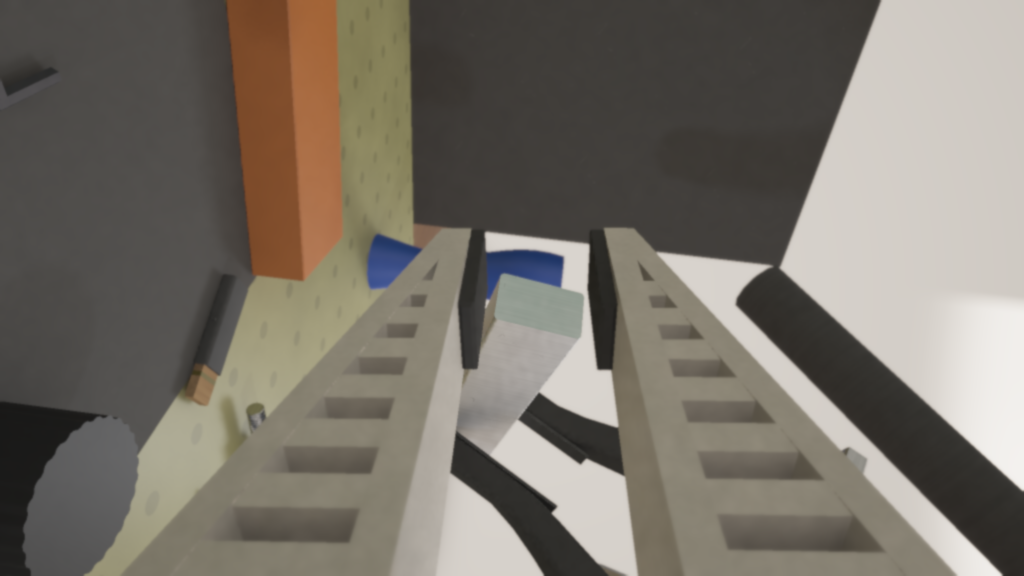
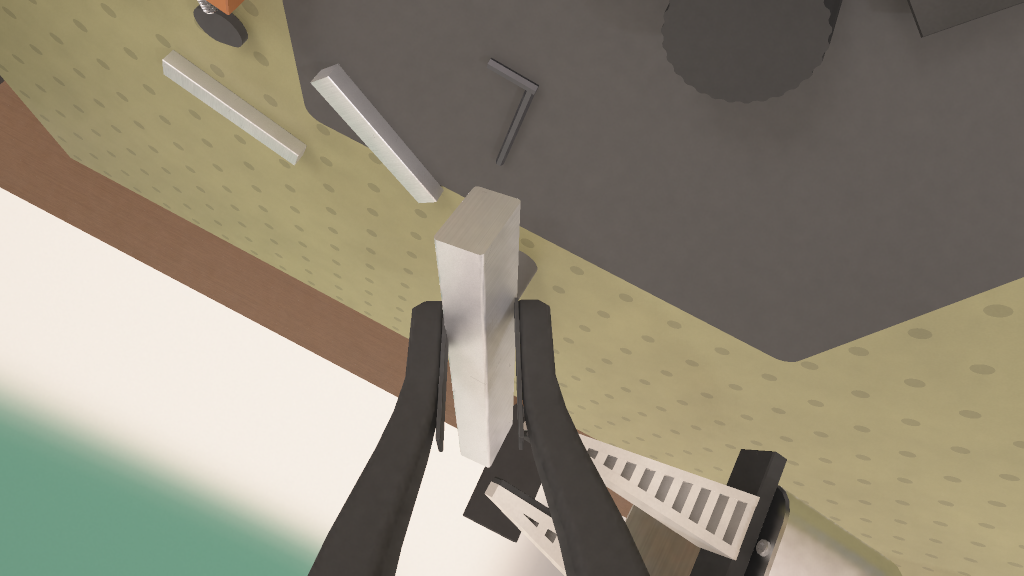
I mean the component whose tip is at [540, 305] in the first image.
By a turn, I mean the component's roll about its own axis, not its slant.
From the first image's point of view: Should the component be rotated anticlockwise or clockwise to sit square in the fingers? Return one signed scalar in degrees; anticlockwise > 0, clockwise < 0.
-27

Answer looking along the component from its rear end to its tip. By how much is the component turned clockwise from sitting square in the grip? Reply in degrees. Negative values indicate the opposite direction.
+27

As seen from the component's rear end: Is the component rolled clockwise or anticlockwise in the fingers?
clockwise

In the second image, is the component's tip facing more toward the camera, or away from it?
away

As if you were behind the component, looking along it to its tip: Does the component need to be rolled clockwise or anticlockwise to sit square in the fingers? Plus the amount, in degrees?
27° anticlockwise

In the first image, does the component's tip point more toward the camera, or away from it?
toward
